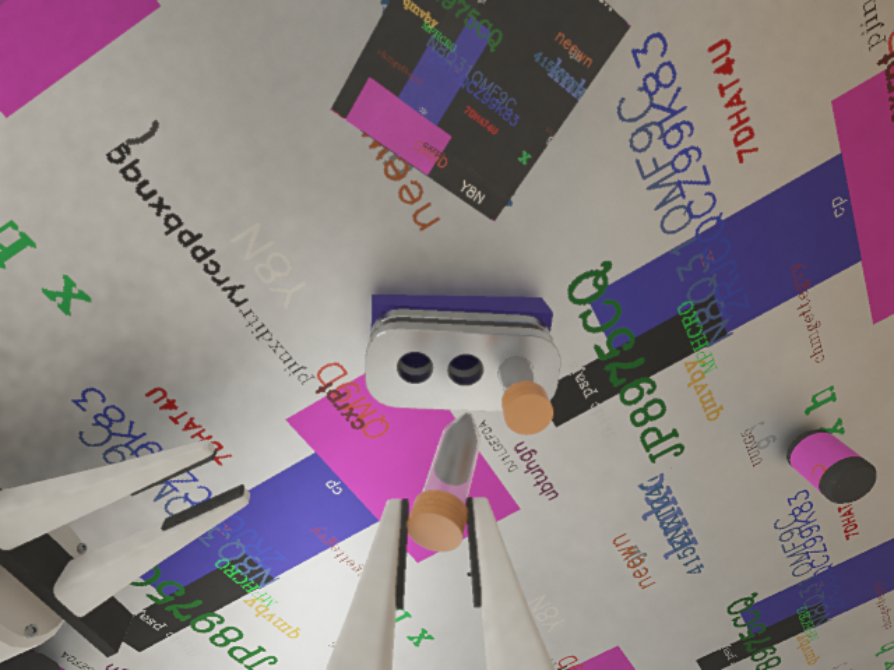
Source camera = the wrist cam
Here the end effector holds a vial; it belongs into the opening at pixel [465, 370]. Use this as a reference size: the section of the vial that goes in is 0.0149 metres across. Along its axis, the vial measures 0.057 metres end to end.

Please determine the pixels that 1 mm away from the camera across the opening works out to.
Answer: 2.1
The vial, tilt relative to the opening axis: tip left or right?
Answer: right
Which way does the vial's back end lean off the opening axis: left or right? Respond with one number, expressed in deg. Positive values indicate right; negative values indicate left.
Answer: -14.8
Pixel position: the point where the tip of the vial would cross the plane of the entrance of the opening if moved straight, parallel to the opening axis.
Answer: (465, 394)
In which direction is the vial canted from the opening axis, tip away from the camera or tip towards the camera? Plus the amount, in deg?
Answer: 5.0° towards
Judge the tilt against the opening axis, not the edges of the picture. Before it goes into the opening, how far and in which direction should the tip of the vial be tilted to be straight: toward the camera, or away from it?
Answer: 5.0° away from the camera
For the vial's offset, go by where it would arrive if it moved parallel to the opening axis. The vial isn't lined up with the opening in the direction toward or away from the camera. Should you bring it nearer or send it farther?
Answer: Nearer
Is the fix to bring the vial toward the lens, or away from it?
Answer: Toward the lens, 12.0 mm.
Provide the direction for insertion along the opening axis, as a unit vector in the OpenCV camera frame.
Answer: [-0.03, -0.42, 0.91]
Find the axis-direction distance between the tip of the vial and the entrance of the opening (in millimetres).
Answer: 15.3
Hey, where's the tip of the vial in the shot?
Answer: (468, 415)
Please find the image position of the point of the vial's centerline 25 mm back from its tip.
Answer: (455, 459)
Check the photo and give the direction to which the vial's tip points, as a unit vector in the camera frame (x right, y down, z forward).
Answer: [0.22, -0.51, 0.83]
